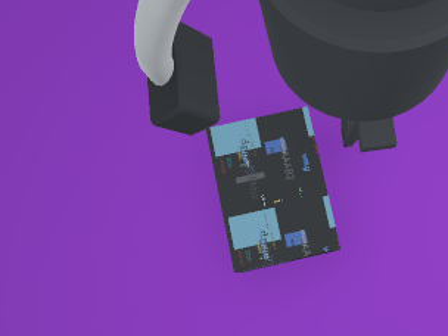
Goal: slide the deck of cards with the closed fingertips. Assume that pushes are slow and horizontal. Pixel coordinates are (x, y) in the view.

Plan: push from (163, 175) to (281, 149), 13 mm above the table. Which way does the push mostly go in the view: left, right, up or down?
right

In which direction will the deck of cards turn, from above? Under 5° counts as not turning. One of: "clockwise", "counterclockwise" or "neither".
clockwise
